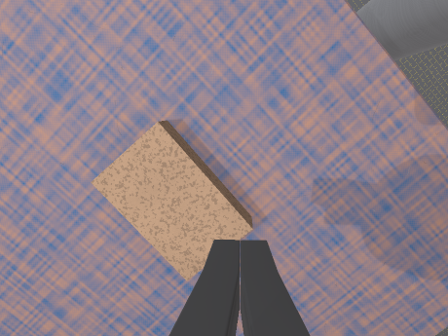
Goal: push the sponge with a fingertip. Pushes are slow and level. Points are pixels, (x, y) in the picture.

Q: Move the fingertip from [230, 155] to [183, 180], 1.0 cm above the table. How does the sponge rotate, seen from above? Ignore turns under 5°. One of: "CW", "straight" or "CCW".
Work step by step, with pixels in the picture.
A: In the picture, it goes mostly left.
The center of mass is at [177, 200].
The push's line passes above the center of mass.
Pushing left, above the center of mass, turns it counterclockwise.
Answer: CCW
